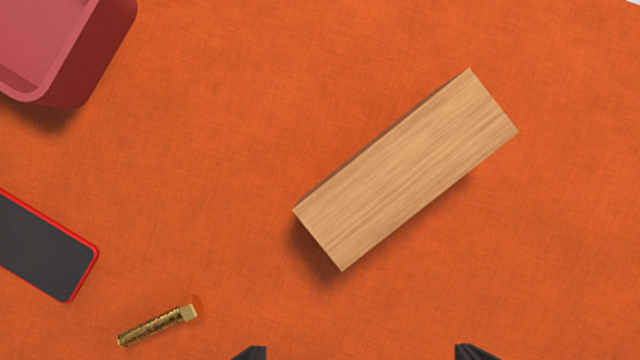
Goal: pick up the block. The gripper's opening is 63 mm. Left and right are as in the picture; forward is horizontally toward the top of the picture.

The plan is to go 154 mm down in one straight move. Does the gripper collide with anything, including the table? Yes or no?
No
